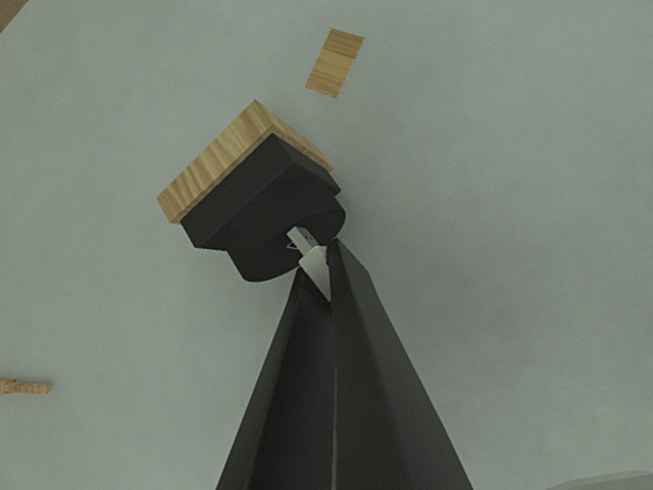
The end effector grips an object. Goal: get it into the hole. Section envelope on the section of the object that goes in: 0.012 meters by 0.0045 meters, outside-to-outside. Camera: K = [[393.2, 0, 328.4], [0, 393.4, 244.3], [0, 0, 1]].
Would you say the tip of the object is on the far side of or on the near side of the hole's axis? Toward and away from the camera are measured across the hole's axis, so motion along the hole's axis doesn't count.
Near side

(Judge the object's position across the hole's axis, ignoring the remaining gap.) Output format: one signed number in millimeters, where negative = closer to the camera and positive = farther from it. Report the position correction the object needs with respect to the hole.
19.8

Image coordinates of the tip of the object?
[296, 230]

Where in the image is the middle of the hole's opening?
[298, 243]

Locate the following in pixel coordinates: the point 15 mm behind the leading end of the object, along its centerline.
[319, 259]

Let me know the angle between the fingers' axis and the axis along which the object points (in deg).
62

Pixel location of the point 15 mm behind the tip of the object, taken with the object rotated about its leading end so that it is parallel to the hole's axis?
[316, 260]

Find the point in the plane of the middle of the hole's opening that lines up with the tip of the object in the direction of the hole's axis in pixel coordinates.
[293, 227]

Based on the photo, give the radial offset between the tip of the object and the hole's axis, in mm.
20.0
